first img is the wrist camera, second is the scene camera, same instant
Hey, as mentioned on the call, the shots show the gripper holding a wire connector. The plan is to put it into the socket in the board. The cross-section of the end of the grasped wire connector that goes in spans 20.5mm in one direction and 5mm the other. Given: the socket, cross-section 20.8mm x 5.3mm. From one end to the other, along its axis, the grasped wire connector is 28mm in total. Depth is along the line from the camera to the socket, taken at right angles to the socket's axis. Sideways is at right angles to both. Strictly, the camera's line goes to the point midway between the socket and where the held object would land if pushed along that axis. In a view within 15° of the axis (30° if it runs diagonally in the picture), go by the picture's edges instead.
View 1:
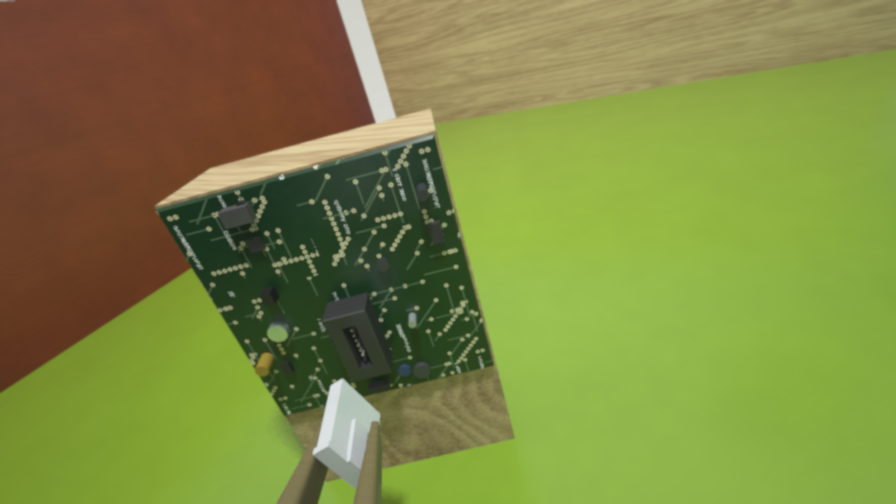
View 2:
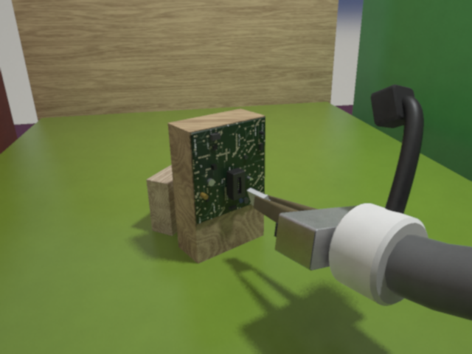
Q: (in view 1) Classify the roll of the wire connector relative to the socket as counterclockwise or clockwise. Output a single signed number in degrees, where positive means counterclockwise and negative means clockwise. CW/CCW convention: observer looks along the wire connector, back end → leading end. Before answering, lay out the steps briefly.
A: Across its leading end, its midline runs from (350, 402) to (361, 396)
Matched to the socket, that would run from (349, 401) to (363, 397)
So it's rolled about 19° counterclockwise
Final answer: 19
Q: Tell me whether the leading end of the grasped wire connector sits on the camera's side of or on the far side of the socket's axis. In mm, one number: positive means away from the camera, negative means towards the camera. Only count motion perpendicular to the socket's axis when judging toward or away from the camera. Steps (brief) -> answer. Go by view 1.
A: View 1: leading end at (356, 399), socket at (358, 348)
View 2: leading end at (251, 196), socket at (239, 185)
Let g be the gap along the axis, d the offset away from view 1's camera, and s the offset to the right in view 1
s ≈ 2.3 mm
In view 1 it looks 17.0 mm out along the axis: 0.65 g + 0.76 d - 0.01 s = 17.0
In view 2 it looks 4.4 mm across the axis (down is positive): 0.98 d - 0.18 s = 4.4
Solving: g = 20.4 mm, d = 4.9 mm
Final answer: 4.9
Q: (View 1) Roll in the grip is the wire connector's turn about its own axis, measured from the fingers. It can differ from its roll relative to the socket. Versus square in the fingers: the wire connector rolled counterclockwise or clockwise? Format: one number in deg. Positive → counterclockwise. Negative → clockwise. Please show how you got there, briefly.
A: Across its leading end, its midline runs from (350, 402) to (361, 396)
Square in the fingers, that would run from (348, 400) to (363, 398)
So it's rolled about 32° counterclockwise
Final answer: 32
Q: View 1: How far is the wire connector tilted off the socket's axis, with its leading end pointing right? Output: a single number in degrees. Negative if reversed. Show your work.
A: Leading end at (356, 399)
20 mm back along its center line: (349, 448)
If it were straight, that would be at (348, 450)
The difference has a component of 0.6 px right
At about 3.35 px/mm, that's 0.6 / 3.35 = 0.2 mm
Its back end leans asin(0.2 / 20) = 1° that way, so its leading end points left
Final answer: -1
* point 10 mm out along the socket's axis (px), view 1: (354, 366)
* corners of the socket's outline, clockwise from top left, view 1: (341, 329), (355, 325), (373, 366), (360, 369)
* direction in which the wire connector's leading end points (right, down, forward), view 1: [-0.09, -0.44, 0.90]
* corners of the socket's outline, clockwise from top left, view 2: (237, 177), (241, 176), (241, 193), (237, 195)
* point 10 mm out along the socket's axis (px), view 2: (245, 188)
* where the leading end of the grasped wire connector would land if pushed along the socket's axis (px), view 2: (239, 190)
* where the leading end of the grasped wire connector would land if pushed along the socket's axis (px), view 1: (362, 358)
